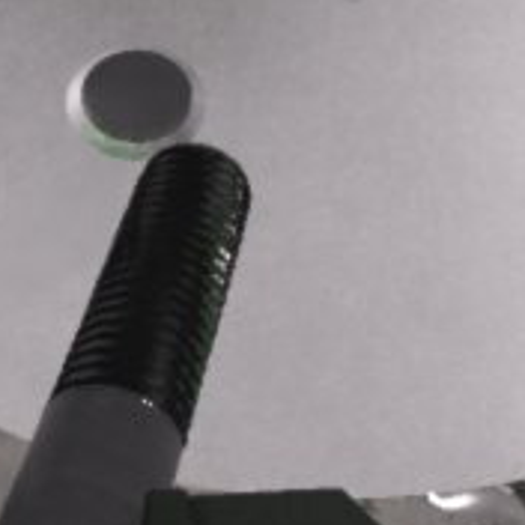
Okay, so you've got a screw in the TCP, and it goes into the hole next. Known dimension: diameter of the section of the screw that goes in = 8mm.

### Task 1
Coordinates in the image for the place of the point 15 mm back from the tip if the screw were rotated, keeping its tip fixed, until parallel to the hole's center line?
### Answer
[200, 343]
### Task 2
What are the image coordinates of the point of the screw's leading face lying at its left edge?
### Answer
[141, 183]
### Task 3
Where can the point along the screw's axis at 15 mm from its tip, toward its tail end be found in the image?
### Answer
[150, 325]
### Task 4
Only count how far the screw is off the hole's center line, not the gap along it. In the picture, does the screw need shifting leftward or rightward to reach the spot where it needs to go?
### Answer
It needs shifting leftward.
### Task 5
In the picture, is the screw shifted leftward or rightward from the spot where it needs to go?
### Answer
It's shifted rightward.
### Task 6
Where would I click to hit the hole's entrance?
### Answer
[136, 104]
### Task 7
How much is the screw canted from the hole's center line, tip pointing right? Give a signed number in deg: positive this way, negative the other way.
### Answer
+11
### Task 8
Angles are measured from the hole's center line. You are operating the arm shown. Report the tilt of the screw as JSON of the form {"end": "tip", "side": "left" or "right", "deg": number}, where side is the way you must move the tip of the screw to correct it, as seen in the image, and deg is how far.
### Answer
{"end": "tip", "side": "left", "deg": 11}
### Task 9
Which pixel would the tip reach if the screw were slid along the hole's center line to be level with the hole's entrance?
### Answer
[193, 110]
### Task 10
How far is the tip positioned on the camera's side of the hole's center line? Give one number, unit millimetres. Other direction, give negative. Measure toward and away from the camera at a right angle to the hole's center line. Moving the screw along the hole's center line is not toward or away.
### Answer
-0.5
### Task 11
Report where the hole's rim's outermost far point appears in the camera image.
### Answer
[137, 150]
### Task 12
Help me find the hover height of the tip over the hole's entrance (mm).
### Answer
9.5
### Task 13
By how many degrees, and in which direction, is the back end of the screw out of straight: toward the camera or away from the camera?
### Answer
5°, toward the camera
